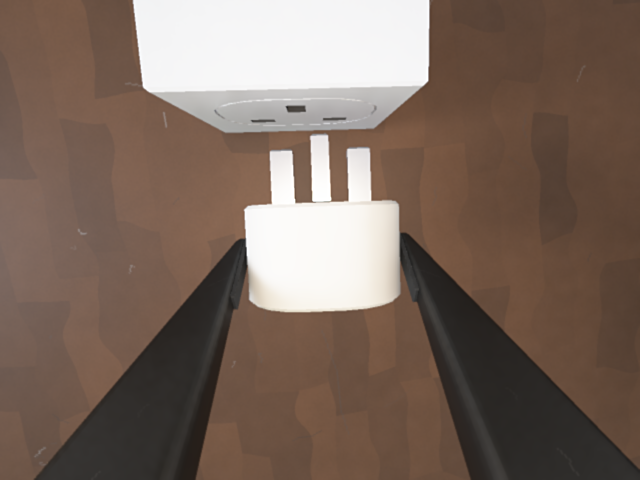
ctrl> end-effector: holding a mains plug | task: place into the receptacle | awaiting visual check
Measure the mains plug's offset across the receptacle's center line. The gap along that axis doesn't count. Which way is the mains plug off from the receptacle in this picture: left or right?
right
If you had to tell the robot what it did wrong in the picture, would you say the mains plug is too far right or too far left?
I'd say it's too far right.
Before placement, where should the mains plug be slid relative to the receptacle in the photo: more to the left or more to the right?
It should be slid more to the left.
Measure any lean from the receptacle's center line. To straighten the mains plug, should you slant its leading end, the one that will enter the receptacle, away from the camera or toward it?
toward
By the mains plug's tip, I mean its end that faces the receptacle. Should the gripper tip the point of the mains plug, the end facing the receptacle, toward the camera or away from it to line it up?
Toward the camera
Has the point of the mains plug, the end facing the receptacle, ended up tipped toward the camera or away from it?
Away from it
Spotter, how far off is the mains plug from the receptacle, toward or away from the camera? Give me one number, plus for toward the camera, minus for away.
+9 mm
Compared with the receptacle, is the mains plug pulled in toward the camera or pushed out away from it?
Pulled in
